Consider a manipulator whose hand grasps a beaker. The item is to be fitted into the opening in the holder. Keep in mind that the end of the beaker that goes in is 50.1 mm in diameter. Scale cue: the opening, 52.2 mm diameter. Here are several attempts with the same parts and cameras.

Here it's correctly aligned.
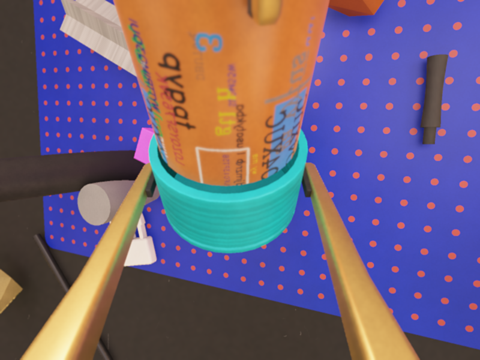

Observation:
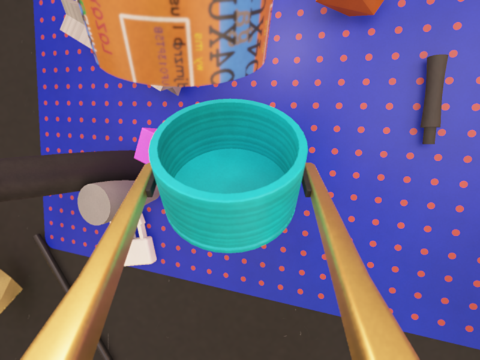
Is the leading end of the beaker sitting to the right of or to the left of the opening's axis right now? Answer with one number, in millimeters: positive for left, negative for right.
12
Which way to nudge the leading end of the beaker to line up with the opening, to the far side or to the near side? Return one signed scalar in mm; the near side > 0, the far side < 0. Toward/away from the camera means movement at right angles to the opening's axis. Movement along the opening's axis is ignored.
6
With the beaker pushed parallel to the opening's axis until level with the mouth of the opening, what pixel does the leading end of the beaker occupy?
x=195, y=133
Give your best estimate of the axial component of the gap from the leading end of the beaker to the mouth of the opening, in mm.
31 mm

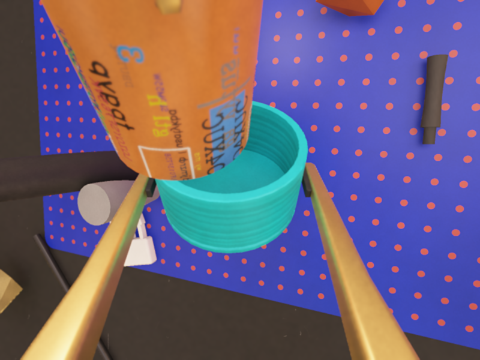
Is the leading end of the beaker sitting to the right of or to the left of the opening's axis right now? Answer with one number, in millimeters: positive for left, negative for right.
16
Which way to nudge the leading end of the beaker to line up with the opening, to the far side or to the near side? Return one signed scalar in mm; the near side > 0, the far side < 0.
7
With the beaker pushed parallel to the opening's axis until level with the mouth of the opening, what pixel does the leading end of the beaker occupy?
x=183, y=133
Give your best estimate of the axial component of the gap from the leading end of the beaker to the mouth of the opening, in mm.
2 mm
